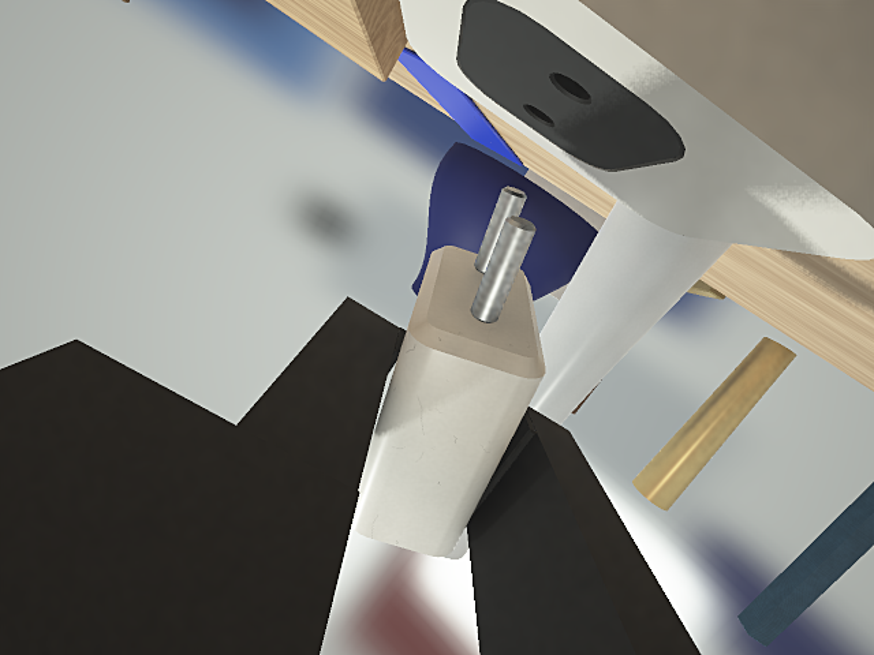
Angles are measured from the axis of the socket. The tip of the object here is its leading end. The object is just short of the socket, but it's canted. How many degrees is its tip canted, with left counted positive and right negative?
+13°
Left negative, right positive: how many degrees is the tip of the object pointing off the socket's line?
-13°
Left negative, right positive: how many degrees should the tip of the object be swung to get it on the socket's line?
13°
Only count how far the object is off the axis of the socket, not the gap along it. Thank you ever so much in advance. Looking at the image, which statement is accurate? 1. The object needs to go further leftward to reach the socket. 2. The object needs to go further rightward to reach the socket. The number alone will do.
1
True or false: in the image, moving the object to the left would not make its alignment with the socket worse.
True
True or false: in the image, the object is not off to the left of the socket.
True
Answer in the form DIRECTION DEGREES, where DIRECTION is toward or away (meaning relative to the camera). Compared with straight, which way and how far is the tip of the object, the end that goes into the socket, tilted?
toward 16
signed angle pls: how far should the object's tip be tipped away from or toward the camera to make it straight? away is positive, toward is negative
+16°
